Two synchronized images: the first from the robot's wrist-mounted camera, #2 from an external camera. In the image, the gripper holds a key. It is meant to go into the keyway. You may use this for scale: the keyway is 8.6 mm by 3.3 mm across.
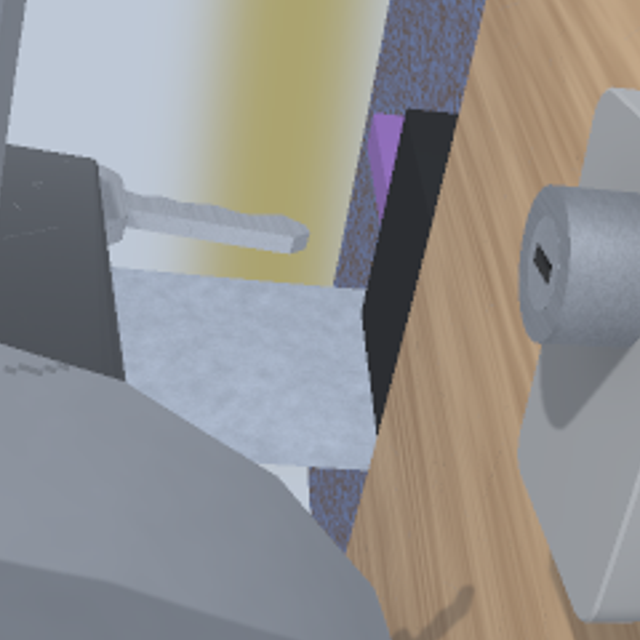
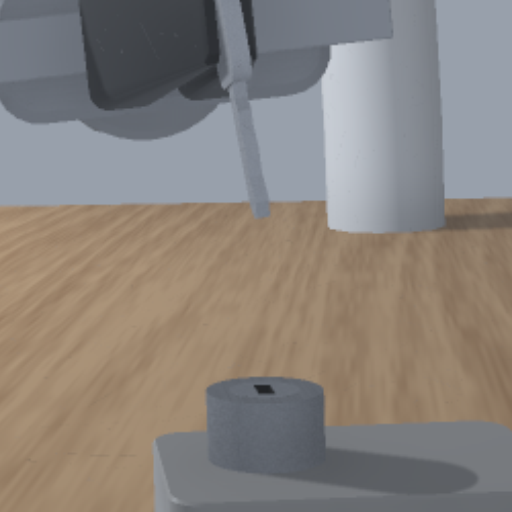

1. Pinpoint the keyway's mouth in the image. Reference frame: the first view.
(542, 263)
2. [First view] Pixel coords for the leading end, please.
(305, 237)
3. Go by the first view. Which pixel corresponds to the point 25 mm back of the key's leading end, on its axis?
(135, 208)
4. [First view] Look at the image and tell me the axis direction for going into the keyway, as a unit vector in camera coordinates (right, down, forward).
[0.99, 0.10, 0.10]
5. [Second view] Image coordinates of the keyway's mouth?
(264, 389)
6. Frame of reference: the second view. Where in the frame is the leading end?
(262, 217)
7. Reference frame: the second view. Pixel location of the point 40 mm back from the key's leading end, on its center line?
(224, 18)
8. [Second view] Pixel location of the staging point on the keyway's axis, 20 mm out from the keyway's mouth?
(261, 290)
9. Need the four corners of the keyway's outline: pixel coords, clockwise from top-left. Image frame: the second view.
(253, 385), (269, 384), (276, 394), (259, 395)
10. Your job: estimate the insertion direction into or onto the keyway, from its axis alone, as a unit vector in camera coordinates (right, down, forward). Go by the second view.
[0.04, 1.00, 0.08]
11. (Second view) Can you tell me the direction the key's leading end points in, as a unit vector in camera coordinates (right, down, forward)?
[0.18, 0.98, -0.07]
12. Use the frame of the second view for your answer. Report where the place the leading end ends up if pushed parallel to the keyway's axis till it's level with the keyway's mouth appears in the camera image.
(267, 392)
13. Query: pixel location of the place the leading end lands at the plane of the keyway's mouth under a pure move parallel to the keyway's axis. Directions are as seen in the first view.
(537, 257)
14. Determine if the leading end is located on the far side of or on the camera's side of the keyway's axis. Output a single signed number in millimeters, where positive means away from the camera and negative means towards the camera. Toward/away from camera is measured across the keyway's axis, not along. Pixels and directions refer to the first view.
2.6
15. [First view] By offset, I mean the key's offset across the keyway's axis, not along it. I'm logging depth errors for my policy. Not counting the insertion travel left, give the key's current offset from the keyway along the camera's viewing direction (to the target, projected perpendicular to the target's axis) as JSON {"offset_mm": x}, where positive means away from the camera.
{"offset_mm": 2.6}
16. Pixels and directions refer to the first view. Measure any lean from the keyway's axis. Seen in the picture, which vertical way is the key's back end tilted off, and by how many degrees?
Up, 4°
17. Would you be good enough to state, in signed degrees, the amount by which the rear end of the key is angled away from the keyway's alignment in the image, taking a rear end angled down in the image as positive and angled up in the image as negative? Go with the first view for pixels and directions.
-4°
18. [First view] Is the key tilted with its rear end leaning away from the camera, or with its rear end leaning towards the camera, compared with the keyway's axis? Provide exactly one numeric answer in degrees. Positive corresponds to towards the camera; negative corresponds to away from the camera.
11
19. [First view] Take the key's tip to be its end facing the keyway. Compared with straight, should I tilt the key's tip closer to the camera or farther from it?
Closer to the camera.
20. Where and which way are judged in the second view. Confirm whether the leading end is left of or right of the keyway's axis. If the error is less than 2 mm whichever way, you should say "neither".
neither
